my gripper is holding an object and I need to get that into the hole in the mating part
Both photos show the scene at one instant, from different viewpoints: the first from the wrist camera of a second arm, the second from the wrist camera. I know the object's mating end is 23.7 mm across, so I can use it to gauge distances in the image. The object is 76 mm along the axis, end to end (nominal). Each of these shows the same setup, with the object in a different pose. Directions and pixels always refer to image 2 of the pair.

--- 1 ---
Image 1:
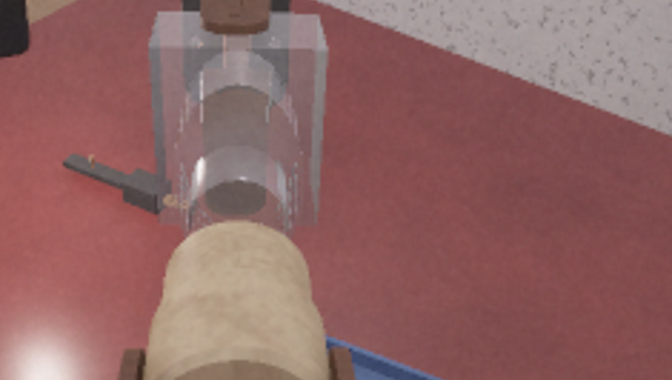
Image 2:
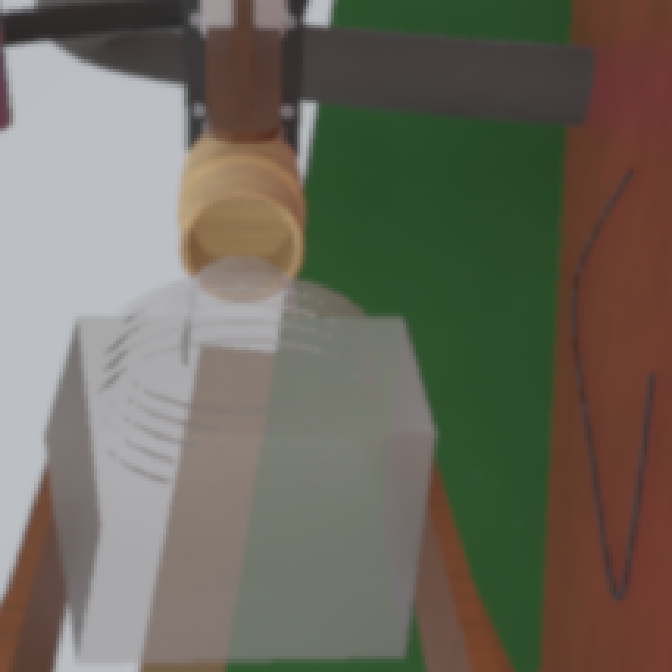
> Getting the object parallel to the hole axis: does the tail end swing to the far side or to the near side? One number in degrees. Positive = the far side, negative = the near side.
0
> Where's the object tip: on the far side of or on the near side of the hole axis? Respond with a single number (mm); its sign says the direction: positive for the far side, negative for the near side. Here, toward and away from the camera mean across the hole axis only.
0.3
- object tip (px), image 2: (241, 301)
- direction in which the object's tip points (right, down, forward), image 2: [-0.05, -0.54, 0.84]

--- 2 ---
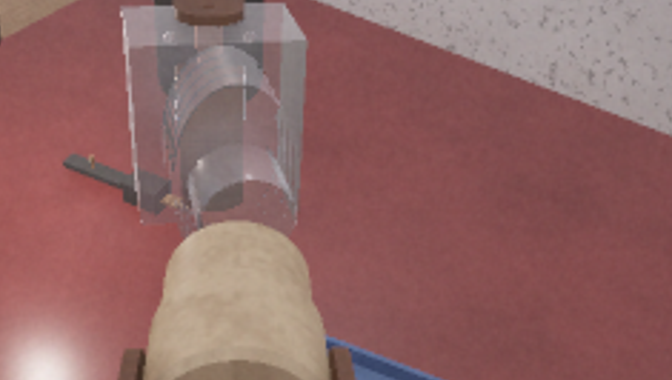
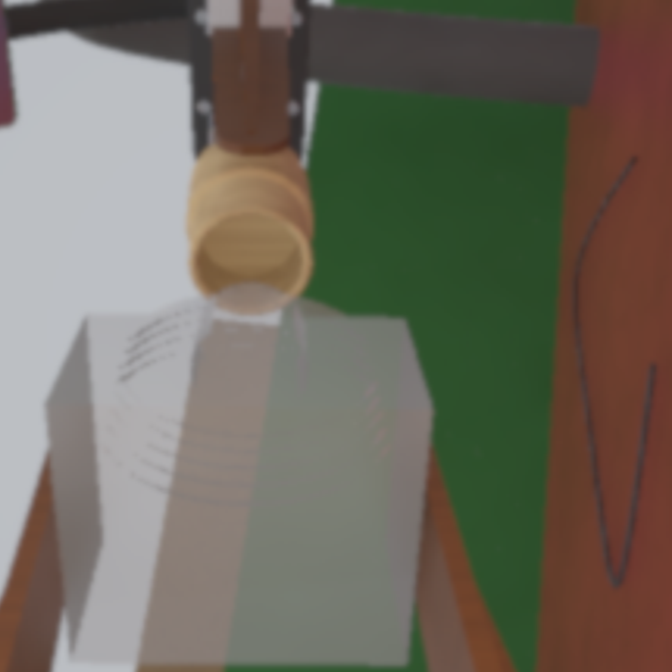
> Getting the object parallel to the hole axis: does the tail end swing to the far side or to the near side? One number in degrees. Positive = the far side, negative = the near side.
9
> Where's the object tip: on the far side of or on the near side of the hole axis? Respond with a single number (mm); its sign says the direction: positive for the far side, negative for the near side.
2.5
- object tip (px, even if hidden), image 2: (251, 330)
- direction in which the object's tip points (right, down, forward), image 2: [-0.02, -0.43, 0.90]

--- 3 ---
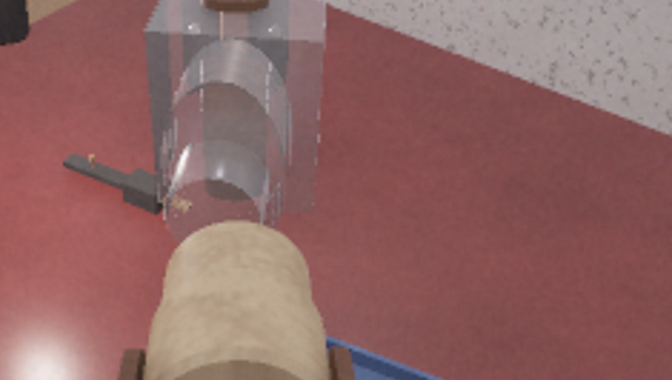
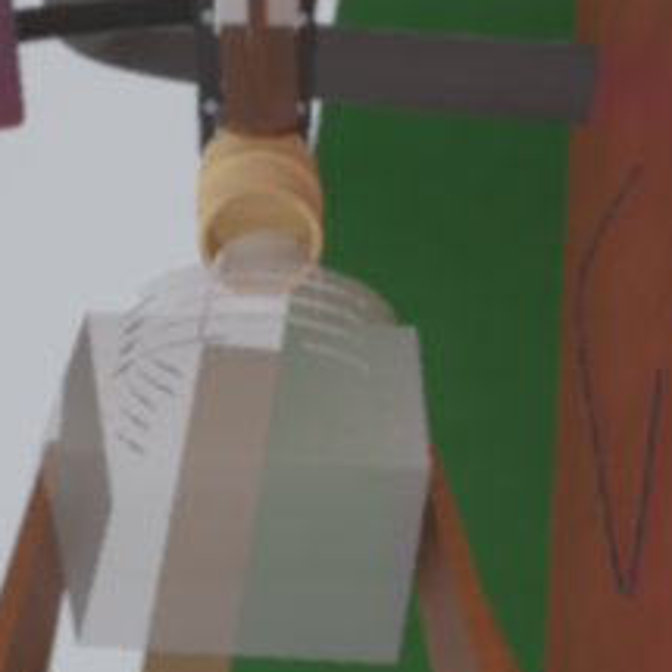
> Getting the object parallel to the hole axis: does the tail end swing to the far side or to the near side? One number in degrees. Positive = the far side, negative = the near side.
-6
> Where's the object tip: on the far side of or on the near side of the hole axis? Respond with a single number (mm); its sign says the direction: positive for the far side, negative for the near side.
-5.7
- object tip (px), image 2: (266, 277)
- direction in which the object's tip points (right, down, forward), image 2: [0.04, -0.63, 0.78]
